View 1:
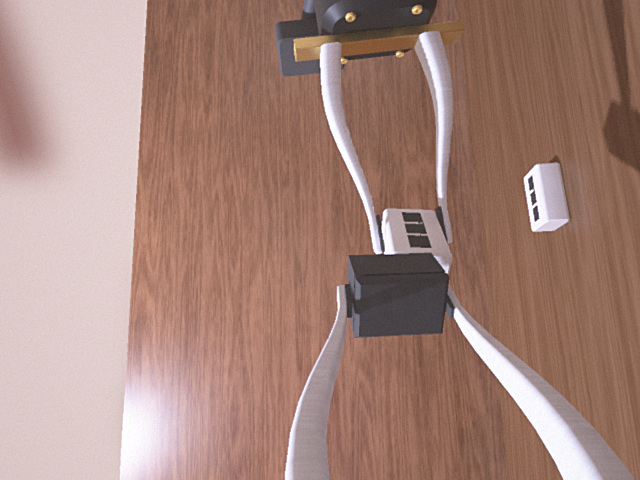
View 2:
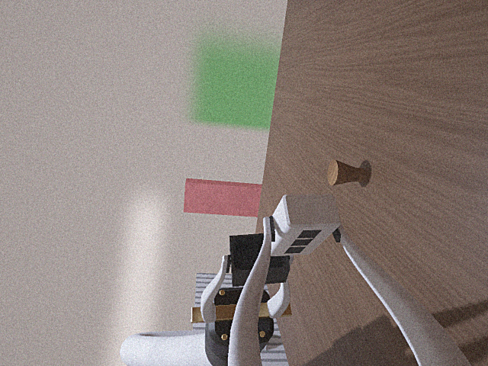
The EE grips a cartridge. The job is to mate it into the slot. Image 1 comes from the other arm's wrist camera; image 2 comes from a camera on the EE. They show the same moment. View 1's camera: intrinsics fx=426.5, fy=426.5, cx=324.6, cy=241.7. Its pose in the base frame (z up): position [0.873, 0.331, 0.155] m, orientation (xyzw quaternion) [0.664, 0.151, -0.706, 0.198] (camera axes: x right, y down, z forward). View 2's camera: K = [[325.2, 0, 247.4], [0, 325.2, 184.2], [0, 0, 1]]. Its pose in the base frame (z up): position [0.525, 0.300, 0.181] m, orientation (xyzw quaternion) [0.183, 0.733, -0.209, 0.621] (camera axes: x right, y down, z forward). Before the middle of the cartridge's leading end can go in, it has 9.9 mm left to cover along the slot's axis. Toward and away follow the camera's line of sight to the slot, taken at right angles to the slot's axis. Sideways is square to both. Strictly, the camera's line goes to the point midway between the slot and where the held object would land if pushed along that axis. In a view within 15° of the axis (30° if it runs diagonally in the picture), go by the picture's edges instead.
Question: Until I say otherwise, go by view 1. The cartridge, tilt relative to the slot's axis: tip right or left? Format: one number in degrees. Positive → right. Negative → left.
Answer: -10.3

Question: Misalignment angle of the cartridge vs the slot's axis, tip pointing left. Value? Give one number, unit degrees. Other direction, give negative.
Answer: 10.3

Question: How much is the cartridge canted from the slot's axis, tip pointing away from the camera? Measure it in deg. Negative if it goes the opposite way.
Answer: 3.8

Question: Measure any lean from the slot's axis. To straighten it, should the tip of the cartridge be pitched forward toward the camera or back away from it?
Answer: The tip should be pitched forward toward the camera.

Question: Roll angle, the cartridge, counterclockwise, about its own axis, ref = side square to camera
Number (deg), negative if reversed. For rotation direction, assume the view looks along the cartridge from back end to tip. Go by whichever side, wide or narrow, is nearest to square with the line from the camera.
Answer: 19.3

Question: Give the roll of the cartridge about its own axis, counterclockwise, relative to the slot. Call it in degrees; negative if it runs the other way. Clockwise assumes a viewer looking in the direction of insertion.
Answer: 1.0

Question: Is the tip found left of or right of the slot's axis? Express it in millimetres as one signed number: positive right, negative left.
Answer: 15

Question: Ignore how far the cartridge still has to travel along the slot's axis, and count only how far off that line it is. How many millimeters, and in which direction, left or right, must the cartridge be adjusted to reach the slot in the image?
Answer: 15 mm, left

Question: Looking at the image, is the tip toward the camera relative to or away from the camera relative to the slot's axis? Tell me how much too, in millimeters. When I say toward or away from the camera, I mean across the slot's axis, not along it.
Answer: away, 9 mm

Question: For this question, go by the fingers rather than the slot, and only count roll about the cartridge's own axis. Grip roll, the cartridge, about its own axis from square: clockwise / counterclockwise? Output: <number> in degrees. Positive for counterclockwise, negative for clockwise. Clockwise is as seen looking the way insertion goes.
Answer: 6.4
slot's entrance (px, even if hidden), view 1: (388, 280)
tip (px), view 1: (419, 270)
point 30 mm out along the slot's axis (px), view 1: (375, 253)
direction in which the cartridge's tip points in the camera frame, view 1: [-0.04, 0.51, -0.86]
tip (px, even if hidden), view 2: (287, 241)
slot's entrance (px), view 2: (258, 251)
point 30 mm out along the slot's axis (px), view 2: (262, 227)
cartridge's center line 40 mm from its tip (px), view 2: (308, 214)
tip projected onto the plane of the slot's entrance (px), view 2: (285, 249)
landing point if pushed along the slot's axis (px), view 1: (426, 280)

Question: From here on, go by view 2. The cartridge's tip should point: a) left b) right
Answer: b

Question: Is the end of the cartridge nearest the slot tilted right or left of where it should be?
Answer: left

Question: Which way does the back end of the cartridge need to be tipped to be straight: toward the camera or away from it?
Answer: The back end needs to be tipped away from the camera.

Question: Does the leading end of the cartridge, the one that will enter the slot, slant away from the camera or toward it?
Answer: away
